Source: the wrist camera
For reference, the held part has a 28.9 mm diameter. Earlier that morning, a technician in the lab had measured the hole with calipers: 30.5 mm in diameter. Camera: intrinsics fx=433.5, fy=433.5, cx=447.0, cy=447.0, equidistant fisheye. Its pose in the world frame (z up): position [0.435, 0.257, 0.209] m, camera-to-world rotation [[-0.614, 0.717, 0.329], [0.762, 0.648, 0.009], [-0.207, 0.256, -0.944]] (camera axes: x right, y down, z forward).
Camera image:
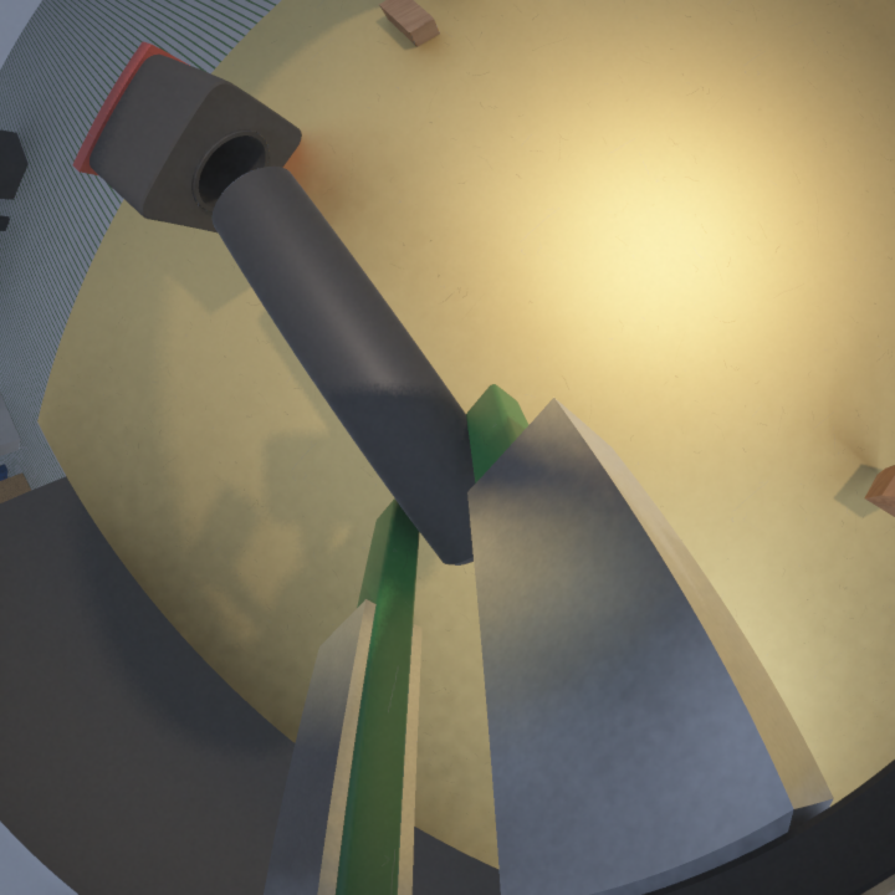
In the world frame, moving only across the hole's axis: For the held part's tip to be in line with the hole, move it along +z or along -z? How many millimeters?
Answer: 14.0 mm -z

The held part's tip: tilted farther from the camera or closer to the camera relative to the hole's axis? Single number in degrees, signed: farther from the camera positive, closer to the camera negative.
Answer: -1

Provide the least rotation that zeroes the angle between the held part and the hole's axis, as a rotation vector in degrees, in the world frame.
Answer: [-1, 0, 15]

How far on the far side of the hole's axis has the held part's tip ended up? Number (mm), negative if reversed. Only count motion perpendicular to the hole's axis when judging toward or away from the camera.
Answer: -13.7

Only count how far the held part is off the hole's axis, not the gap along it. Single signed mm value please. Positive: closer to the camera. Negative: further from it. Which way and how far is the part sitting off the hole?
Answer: 13.7

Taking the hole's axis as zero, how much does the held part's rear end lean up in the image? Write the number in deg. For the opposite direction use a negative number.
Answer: -15

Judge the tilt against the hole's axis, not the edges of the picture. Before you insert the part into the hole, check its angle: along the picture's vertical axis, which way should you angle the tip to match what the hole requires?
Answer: Down

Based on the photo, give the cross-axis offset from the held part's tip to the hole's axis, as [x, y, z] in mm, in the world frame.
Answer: [-1.5, 0.0, -14.0]

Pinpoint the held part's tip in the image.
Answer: (251, 197)

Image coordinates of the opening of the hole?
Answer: (233, 172)

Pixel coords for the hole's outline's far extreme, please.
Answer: (253, 187)

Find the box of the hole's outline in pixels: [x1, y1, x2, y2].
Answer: [198, 135, 265, 208]

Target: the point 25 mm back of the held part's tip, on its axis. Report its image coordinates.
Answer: (287, 251)

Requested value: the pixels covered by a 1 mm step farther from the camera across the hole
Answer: 1.7

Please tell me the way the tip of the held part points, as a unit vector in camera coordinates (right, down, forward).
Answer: [-0.57, -0.81, -0.08]

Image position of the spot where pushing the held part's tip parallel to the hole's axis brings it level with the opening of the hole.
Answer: (206, 166)

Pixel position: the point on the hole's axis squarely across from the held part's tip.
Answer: (278, 203)

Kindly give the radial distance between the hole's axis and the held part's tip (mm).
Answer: 14.1

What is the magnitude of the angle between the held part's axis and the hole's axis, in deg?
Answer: 15
